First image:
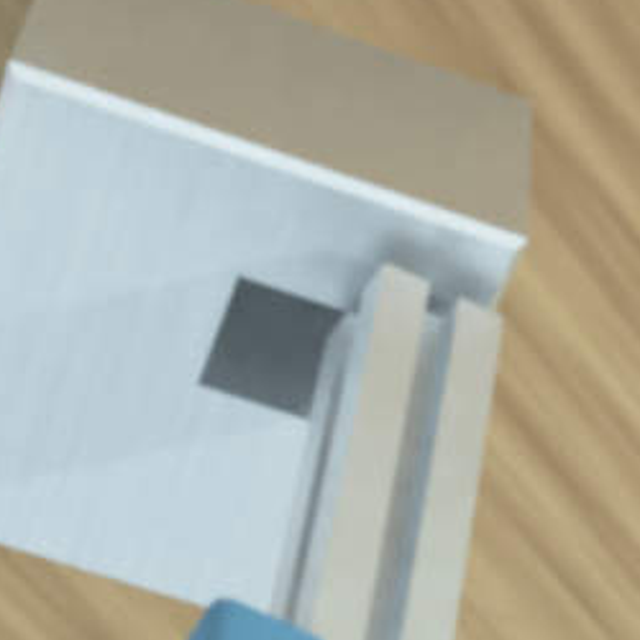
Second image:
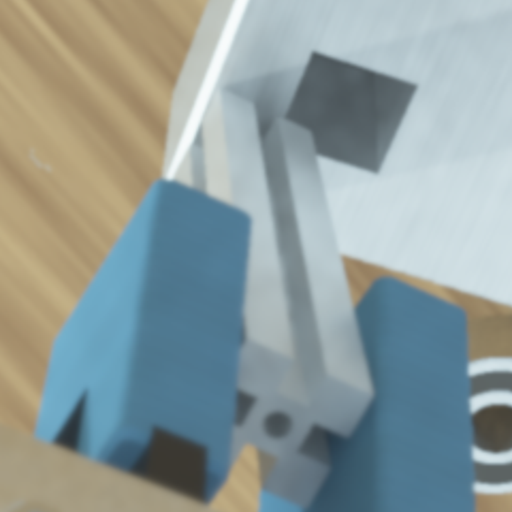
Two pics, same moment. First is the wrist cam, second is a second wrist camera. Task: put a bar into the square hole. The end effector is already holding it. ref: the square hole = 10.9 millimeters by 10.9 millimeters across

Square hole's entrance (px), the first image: [284, 352]
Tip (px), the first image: [414, 328]
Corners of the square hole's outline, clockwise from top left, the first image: [238, 275], [374, 320], [328, 427], [196, 384]
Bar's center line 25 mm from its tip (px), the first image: [365, 589]
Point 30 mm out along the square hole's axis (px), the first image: [241, 606]
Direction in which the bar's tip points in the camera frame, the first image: [0.13, -0.77, 0.62]
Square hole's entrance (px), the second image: [345, 113]
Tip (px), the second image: [241, 153]
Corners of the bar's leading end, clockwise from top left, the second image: [219, 87], [311, 131], [263, 217], [172, 174]
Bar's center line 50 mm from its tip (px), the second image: [271, 378]
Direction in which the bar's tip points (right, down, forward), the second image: [-0.09, -0.32, 0.94]
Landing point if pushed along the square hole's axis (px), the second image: [242, 145]
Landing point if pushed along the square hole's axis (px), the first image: [415, 317]
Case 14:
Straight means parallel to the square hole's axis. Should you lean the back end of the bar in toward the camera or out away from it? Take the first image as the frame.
toward
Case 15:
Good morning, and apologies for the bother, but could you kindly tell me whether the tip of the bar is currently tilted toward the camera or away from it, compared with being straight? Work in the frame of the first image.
Toward
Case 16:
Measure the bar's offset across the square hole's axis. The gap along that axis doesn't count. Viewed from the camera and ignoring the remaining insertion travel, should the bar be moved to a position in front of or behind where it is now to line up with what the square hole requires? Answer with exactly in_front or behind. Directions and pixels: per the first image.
behind
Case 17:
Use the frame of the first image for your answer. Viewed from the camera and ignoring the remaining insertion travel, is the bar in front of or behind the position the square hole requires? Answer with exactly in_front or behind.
in_front
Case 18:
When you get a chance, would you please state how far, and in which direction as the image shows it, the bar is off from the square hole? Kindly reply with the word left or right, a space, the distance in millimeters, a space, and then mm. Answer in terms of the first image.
right 9.6 mm
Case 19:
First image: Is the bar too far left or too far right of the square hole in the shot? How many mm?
Right, 9.6 mm
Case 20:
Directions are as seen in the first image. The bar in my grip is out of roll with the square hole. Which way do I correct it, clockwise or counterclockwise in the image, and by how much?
Counterclockwise, by 9°.
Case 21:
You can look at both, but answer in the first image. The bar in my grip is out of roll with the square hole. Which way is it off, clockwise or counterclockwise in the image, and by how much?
Clockwise, by 9°.
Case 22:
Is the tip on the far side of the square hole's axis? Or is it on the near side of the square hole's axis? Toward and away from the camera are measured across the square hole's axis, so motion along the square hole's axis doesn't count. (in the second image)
Far side
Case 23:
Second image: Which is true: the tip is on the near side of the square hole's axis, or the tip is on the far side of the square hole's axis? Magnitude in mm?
Far side, 3.9 mm
